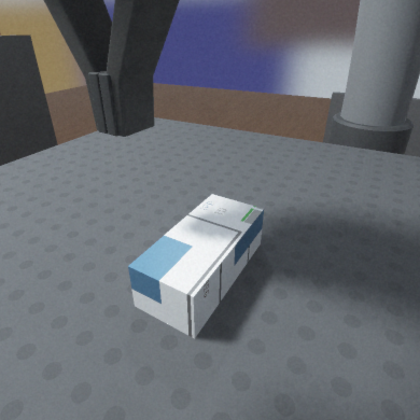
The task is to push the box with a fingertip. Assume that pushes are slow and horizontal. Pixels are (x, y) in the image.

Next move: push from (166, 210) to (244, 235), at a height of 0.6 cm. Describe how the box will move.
It slides, and turns clockwise by about 40° (seen from above).
